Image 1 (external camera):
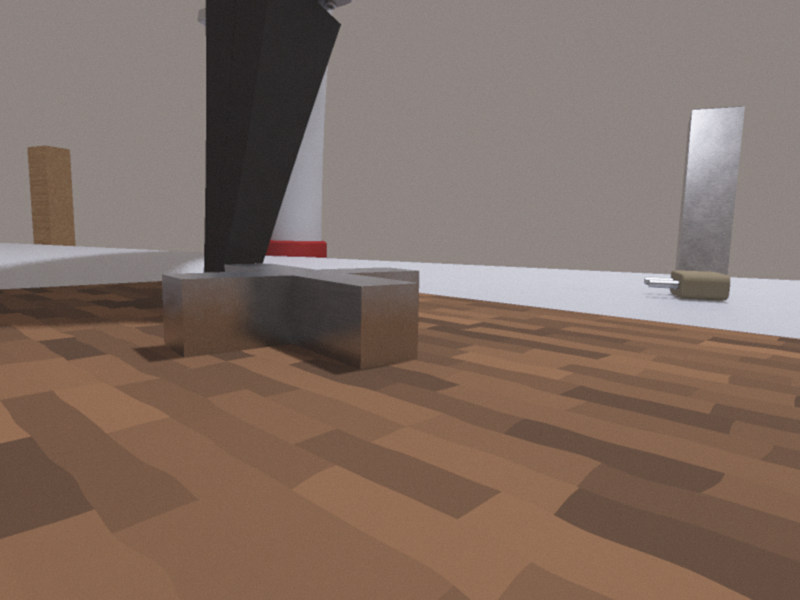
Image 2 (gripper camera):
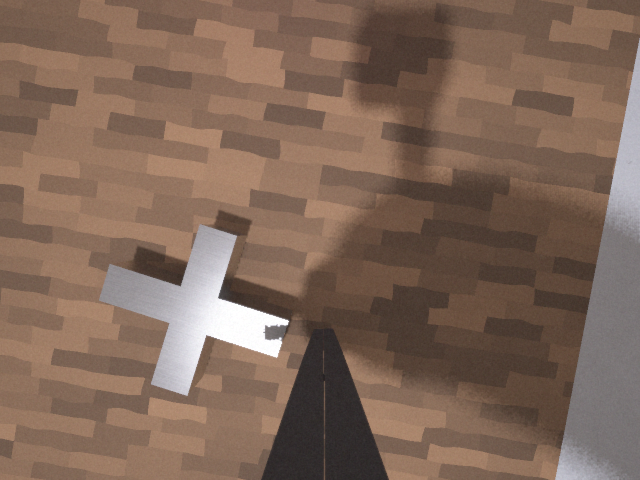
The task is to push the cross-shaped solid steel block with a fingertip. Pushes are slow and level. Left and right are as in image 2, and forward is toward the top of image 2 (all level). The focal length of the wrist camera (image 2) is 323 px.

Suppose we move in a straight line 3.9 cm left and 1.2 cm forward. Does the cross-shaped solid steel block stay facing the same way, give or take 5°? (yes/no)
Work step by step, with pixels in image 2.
The push goes from (323, 343) to (244, 319).
In image 2, it goes mostly left.
The center of mass is at (201, 305).
The push's line passes through the center of mass.
Pushing left, through the center of mass, slides it with almost no turn.
Answer: yes

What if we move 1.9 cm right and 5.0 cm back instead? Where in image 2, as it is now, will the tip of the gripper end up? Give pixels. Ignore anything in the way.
(361, 443)
